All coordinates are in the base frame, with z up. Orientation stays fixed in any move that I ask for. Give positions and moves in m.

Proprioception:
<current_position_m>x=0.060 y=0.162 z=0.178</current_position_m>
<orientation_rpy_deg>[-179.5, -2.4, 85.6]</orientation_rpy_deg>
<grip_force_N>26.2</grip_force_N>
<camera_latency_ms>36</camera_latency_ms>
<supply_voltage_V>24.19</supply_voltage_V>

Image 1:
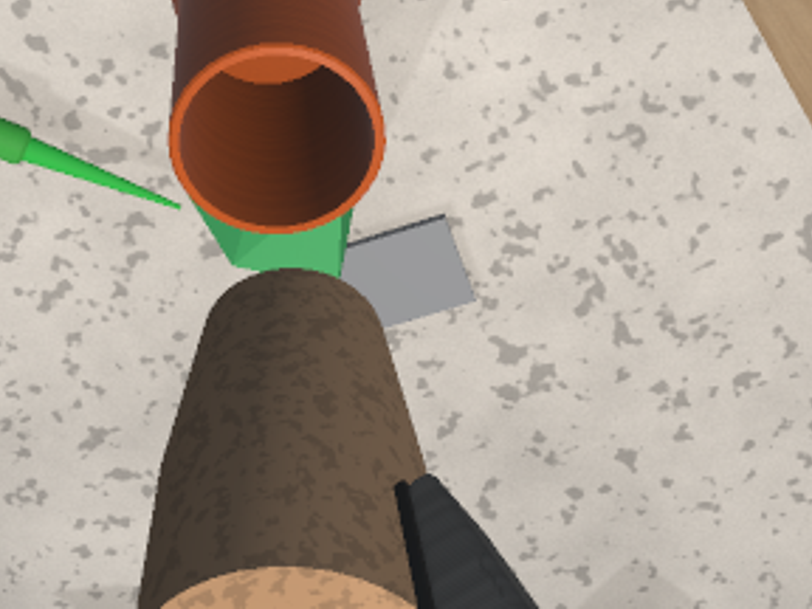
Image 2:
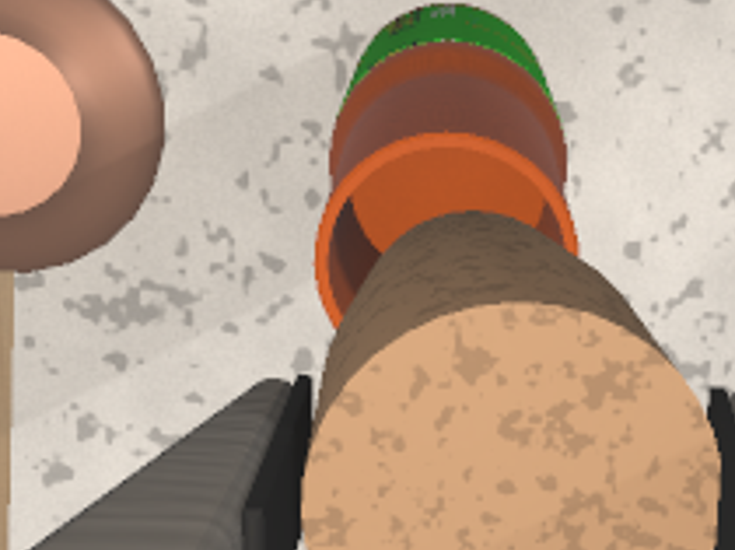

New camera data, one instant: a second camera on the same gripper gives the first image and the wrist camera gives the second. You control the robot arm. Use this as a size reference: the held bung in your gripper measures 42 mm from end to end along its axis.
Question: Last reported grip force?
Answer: 26.2 N
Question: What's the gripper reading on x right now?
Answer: 0.060 m
